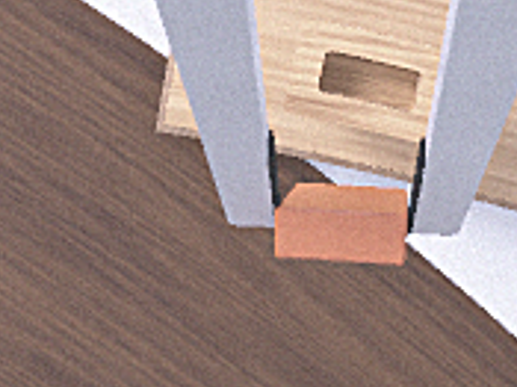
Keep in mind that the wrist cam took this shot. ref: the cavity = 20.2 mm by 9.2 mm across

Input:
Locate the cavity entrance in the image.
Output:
[369, 81]
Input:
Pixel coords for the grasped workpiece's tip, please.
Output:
[350, 206]
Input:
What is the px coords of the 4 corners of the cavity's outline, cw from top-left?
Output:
[325, 49], [423, 72], [412, 113], [316, 91]
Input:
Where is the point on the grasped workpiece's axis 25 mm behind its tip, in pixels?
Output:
[342, 231]
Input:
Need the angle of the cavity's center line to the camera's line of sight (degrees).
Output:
3°
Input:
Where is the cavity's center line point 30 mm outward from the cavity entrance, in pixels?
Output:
[372, 90]
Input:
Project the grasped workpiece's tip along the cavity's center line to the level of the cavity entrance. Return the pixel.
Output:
[351, 168]
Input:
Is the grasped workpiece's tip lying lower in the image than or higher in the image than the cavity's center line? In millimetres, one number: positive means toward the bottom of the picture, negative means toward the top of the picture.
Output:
19.2
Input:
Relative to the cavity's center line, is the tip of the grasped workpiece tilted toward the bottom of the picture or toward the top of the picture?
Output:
down
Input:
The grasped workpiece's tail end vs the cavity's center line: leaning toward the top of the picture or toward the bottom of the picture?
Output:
up
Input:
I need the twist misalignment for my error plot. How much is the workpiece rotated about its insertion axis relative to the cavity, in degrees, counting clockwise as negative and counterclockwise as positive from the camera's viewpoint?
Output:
11°
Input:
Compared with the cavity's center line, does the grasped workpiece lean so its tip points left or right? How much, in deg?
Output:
right, 3°
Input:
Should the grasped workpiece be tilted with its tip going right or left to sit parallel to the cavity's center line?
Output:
left
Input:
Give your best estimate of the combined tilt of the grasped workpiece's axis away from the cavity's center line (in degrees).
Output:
4°
